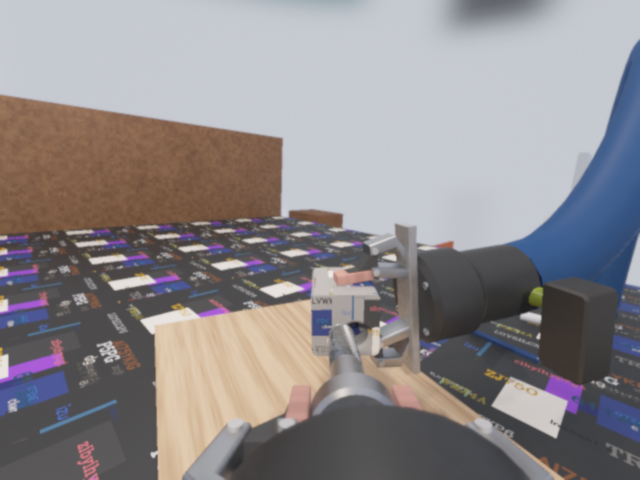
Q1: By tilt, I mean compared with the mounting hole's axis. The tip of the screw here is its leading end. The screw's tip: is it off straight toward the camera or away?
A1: Away, by 10°.
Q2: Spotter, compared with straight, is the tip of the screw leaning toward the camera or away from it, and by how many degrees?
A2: Away from the camera, 10°
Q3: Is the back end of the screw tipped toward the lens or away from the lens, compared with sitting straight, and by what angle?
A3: Toward the lens, 10°
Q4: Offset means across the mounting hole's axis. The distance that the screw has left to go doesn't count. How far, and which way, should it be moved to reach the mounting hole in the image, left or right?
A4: 8.8 mm right
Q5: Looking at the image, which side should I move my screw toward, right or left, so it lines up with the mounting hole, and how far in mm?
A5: Right, 8.8 mm
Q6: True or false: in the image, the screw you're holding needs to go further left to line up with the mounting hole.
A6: False
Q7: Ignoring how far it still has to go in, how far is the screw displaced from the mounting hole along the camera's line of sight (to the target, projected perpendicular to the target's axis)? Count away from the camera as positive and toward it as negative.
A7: -4.7 mm
